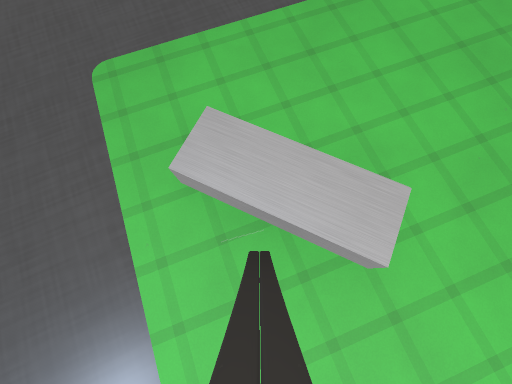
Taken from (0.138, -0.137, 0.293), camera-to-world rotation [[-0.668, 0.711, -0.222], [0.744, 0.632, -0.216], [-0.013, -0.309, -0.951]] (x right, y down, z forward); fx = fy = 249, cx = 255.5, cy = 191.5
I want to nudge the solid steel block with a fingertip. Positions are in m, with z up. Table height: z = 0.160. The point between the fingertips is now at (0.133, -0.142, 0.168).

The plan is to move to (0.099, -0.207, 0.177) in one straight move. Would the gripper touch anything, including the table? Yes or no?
Yes
